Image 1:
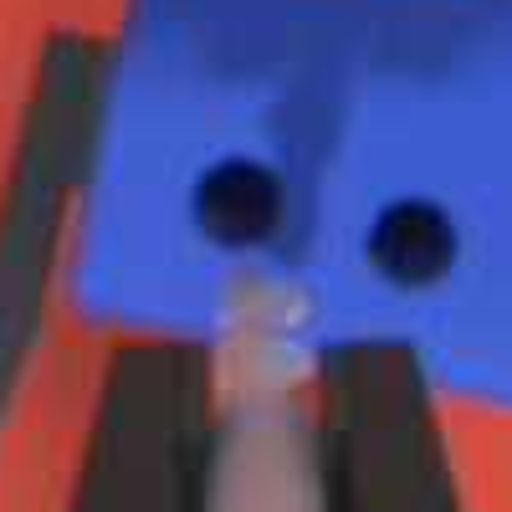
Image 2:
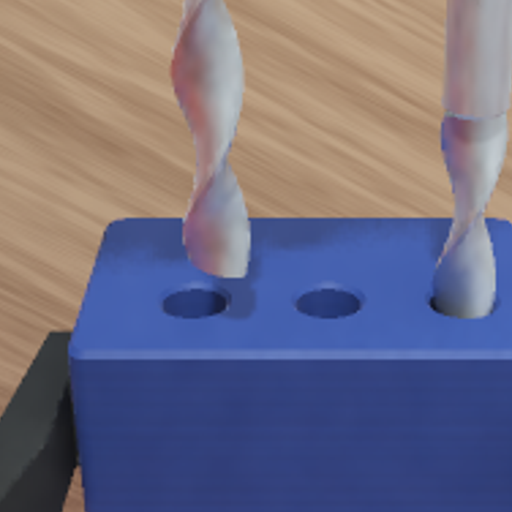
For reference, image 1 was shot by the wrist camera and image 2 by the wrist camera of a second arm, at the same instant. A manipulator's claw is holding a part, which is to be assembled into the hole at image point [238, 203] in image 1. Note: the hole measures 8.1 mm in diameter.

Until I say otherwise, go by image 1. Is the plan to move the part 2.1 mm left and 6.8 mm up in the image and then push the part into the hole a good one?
Not yet. Tilt the part's rear end 3° up in the image, pivoting on its leading end. Then make that move, and slide it straight in.
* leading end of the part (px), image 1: (263, 292)
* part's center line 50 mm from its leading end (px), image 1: (264, 460)
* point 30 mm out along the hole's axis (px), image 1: (243, 259)
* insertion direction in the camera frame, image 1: [-0.01, -0.24, 0.97]
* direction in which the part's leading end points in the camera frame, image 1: [0.02, -0.29, 0.96]
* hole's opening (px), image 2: (194, 299)
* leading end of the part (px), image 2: (218, 267)
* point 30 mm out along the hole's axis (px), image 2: (181, 62)
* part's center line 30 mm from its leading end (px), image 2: (203, 15)
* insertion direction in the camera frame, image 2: [0.00, 0.86, 0.51]
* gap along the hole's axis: 7.7 mm
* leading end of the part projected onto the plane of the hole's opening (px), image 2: (220, 324)
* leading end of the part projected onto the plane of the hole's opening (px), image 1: (261, 276)

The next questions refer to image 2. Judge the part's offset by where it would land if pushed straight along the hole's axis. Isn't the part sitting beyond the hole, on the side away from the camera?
No
